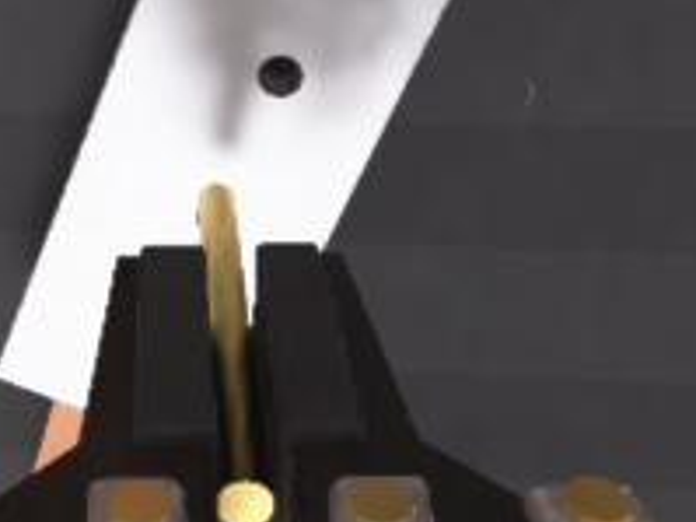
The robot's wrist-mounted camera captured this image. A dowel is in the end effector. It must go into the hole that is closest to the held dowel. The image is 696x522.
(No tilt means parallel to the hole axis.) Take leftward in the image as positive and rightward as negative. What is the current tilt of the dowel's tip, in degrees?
6°

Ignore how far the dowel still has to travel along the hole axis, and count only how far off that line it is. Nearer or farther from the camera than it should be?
nearer
